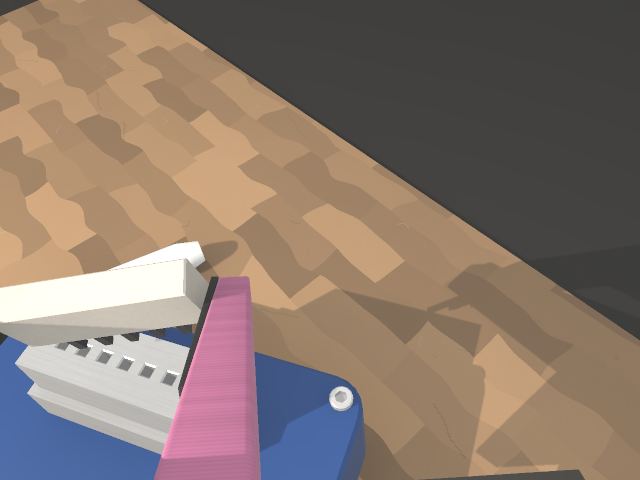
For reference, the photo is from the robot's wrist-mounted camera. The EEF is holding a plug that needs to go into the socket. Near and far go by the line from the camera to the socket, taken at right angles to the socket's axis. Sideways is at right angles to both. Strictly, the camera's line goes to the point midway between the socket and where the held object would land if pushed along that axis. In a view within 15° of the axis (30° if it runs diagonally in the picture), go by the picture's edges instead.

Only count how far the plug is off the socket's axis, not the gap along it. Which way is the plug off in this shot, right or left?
It's off to the right.
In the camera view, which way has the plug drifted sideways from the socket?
To the right
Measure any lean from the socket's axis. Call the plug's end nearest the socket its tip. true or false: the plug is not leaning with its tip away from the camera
false
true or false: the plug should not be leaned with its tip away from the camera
true
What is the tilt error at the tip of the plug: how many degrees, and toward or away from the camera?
7° away from the camera
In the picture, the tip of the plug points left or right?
right
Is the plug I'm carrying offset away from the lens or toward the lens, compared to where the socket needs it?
It's offset toward the lens.
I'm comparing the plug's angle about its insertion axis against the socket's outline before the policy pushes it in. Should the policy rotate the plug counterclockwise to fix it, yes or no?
No.
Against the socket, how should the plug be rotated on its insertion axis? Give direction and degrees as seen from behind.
Clockwise 24°
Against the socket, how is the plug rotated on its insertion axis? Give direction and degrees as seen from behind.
Anticlockwise 24°
